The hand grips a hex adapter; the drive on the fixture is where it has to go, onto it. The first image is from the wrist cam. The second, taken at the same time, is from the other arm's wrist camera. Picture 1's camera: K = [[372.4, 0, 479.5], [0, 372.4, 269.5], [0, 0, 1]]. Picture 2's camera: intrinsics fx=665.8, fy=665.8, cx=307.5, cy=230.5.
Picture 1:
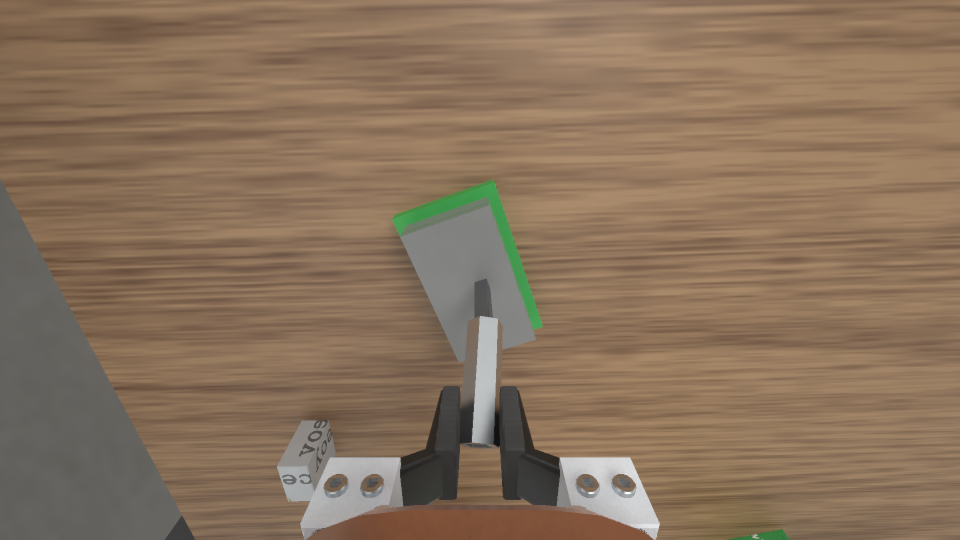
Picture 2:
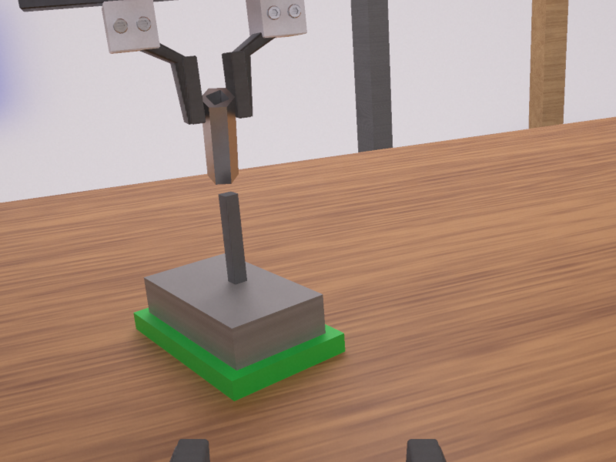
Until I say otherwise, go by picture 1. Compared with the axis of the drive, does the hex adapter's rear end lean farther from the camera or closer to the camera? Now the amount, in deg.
Farther, 33°
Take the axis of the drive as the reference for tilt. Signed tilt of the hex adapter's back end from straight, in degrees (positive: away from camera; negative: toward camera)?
+33°
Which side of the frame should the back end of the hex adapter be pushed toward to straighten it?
Right
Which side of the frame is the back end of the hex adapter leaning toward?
Left
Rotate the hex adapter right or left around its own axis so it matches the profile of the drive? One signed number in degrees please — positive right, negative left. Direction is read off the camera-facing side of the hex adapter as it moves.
-2
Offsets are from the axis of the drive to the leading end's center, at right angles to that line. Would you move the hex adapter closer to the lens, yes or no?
No
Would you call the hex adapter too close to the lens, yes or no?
Yes
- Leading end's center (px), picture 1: (485, 323)
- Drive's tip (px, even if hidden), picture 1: (484, 330)
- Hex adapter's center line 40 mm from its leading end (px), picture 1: (479, 439)
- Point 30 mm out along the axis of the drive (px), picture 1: (486, 381)
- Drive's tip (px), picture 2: (228, 193)
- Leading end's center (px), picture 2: (223, 175)
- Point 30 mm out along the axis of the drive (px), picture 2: (220, 122)
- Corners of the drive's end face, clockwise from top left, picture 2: (217, 194), (230, 191), (238, 193), (225, 196)
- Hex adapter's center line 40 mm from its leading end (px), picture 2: (217, 101)
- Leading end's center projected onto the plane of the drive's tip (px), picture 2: (224, 190)
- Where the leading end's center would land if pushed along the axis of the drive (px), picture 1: (485, 313)
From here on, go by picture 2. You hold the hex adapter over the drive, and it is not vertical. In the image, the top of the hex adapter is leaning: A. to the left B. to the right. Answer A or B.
B
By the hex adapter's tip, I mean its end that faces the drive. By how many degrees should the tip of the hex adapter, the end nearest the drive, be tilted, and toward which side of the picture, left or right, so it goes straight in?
2° to the right
